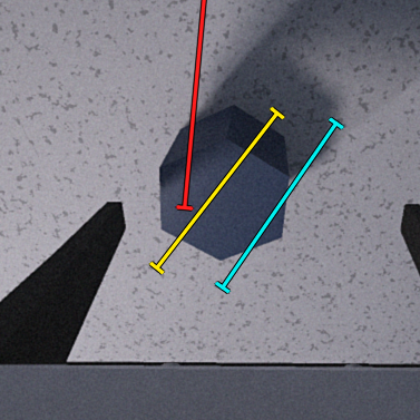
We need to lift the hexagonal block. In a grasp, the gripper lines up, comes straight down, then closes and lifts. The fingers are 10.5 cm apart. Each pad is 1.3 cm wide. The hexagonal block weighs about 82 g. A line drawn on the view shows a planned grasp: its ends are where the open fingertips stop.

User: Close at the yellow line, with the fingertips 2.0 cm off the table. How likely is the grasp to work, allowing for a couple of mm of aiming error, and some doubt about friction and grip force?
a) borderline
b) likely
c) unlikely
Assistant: b
